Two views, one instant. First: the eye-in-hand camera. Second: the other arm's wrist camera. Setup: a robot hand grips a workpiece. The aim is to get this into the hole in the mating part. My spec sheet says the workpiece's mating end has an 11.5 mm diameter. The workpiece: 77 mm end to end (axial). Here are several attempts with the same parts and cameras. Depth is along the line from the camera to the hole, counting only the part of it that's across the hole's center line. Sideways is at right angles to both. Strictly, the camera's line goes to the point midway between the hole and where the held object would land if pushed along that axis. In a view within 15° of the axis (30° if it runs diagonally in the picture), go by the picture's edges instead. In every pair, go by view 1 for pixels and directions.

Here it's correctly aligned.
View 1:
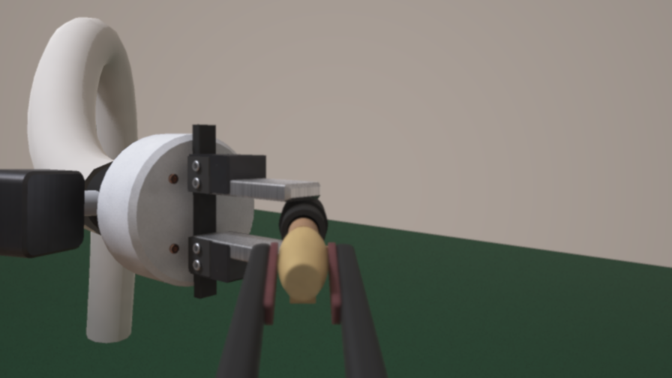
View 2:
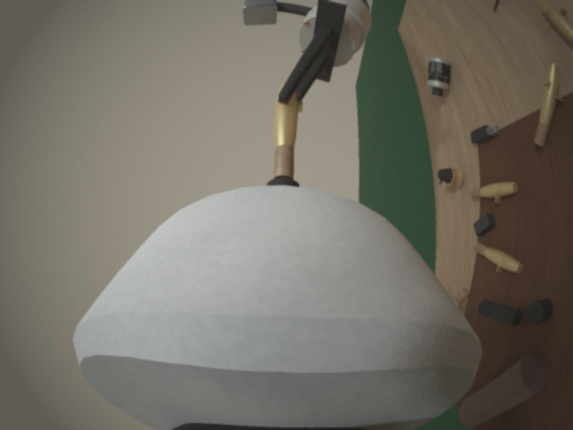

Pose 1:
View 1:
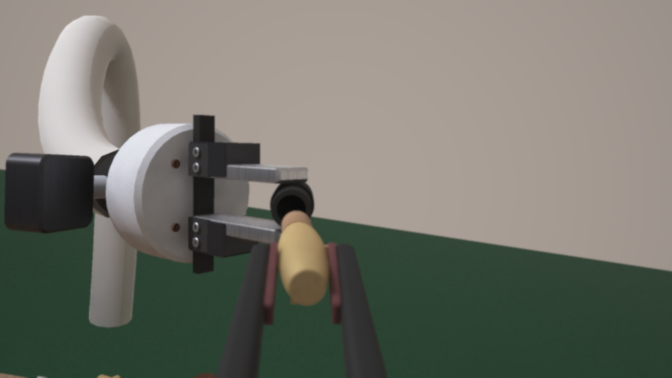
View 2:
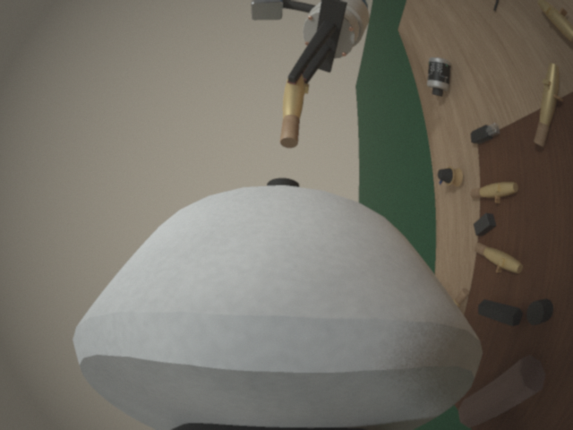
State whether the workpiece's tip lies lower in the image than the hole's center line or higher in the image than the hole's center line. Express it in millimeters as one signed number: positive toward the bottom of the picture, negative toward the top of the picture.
3
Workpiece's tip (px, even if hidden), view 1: [296, 225]
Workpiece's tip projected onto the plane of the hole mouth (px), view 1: [297, 215]

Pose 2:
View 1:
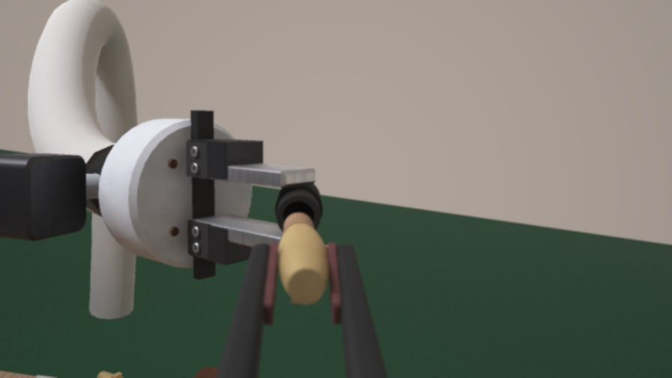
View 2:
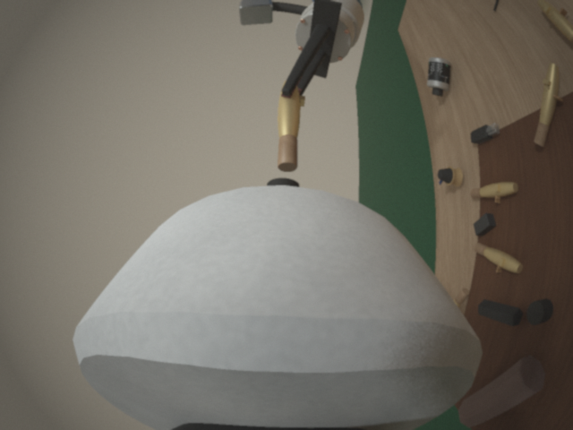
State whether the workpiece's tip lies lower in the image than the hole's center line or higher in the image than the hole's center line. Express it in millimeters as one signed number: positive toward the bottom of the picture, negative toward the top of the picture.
2
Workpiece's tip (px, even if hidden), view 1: [298, 227]
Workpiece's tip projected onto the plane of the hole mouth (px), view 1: [298, 221]

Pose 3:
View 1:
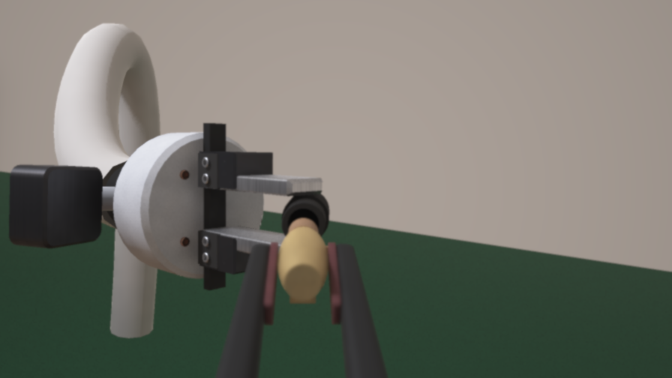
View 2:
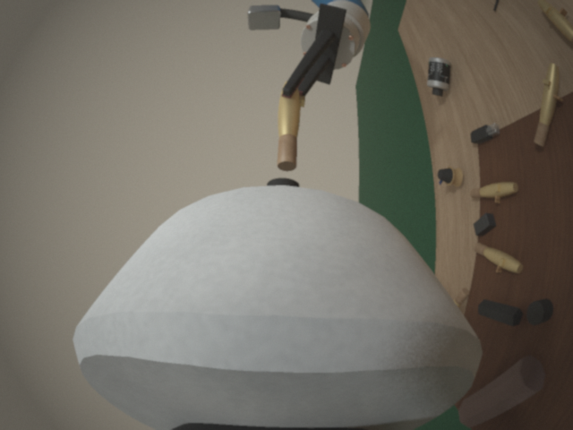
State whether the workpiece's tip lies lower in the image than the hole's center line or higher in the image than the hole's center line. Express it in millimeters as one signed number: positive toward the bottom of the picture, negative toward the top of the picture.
2
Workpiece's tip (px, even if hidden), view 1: [303, 232]
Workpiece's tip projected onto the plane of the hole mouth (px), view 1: [304, 228]

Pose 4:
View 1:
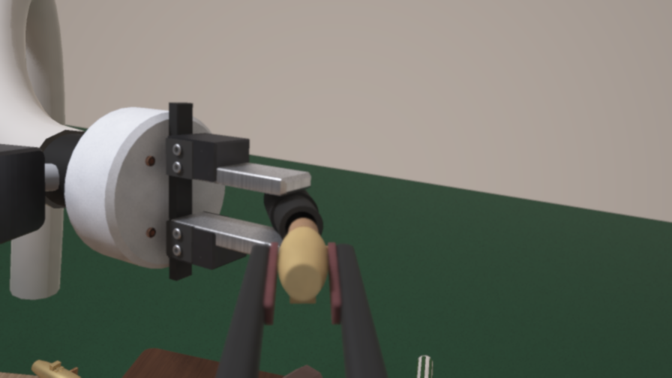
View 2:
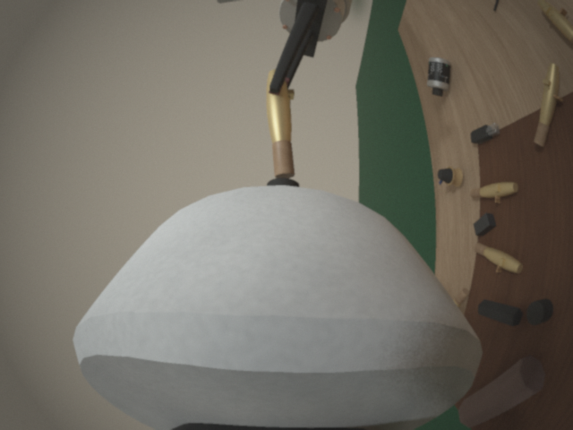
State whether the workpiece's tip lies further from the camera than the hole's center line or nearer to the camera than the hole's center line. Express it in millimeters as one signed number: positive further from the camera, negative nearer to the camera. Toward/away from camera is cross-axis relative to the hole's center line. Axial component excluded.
1
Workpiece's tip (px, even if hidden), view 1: [303, 232]
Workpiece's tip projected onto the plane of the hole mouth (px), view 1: [301, 228]
